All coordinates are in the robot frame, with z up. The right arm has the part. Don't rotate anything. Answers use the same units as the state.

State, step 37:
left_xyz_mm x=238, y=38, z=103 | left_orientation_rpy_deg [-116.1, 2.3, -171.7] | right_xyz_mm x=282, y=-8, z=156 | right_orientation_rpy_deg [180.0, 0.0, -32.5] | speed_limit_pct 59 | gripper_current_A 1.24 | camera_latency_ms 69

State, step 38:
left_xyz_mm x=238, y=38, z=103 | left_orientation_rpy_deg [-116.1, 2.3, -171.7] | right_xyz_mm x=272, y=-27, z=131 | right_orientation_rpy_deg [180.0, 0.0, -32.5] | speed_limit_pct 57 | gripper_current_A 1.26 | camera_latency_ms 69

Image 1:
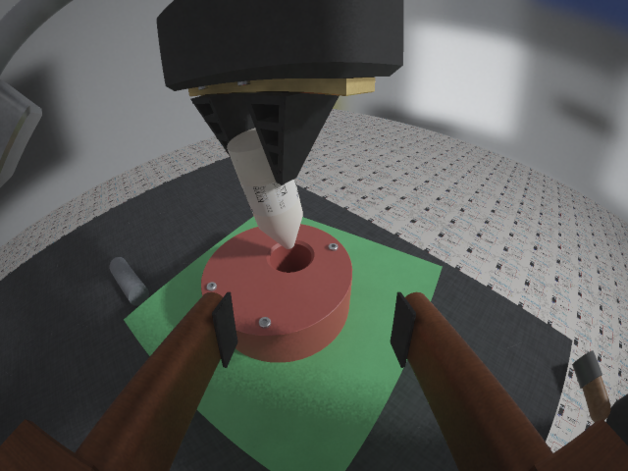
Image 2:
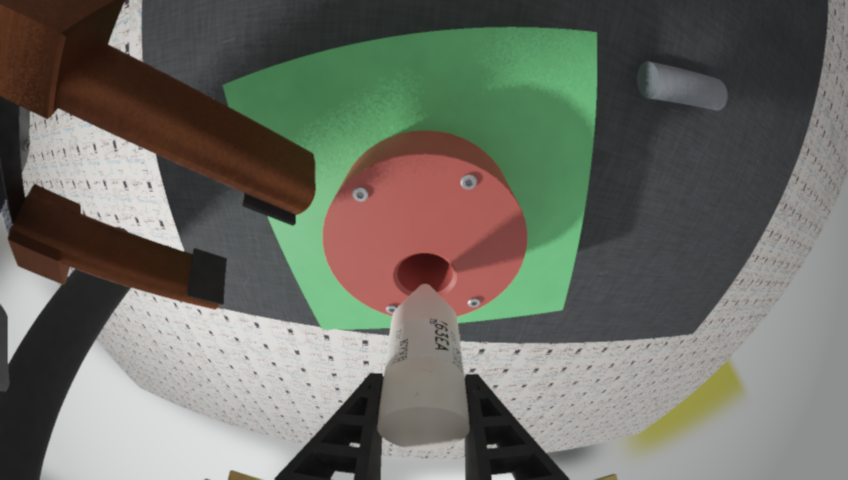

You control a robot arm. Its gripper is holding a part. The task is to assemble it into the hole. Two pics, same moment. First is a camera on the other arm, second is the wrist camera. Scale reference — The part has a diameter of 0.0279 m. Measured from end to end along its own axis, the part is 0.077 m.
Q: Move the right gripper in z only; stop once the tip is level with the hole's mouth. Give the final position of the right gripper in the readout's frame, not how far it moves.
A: x=272, y=-27, z=122
